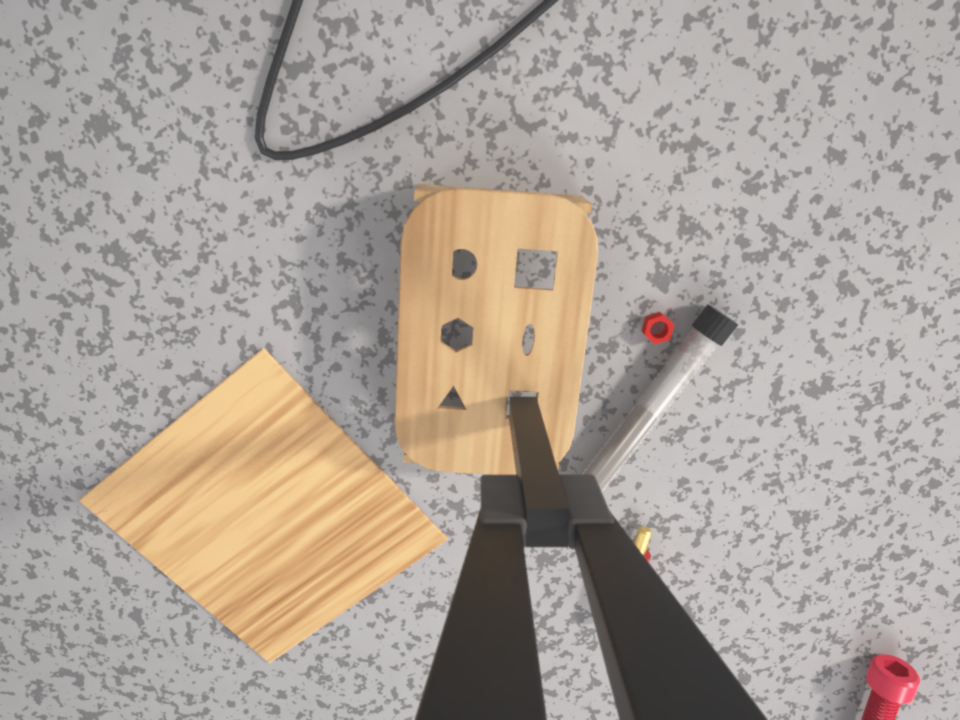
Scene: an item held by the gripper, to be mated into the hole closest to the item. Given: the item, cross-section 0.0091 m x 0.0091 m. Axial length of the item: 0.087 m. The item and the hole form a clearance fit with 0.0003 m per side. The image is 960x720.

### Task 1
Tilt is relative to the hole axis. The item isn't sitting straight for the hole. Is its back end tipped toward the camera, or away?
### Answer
Toward
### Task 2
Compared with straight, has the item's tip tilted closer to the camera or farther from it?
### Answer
Farther from the camera.
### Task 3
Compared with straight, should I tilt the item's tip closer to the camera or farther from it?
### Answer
Closer to the camera.
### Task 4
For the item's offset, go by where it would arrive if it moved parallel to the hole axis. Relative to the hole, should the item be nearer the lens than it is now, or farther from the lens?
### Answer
Nearer
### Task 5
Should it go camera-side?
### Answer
Yes.
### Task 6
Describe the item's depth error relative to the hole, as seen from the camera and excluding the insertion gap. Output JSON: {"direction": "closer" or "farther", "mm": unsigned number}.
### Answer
{"direction": "farther", "mm": 1}
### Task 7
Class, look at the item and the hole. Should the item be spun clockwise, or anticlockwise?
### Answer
clockwise
